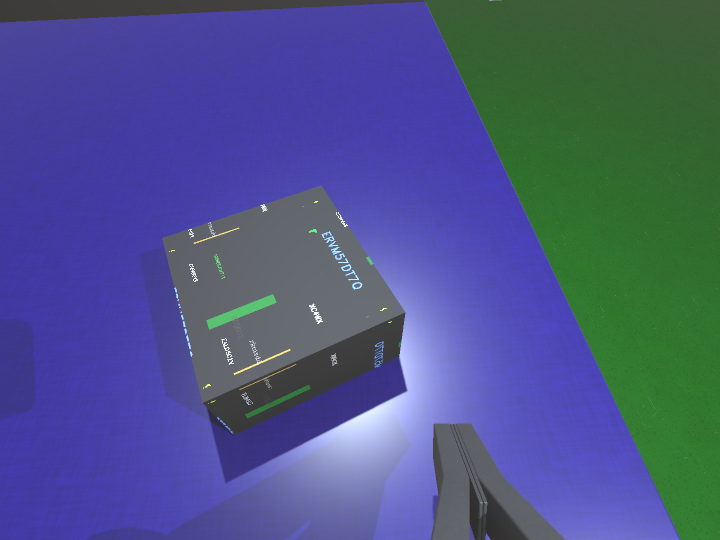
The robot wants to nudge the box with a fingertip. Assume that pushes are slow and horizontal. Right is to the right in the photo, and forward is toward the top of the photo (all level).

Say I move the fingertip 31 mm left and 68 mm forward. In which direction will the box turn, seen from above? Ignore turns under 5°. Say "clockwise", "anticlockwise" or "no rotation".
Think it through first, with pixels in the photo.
The push goes from (452, 440) to (363, 287).
In the photo, it goes mostly up.
The center of mass is at (282, 298). Projected to the push's height, it's at (277, 283).
The push's line passes right of the center of mass.
Pushing up, right of the center of mass, turns it counterclockwise.
Answer: anticlockwise

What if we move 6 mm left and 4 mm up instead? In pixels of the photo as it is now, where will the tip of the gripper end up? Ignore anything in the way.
(436, 437)
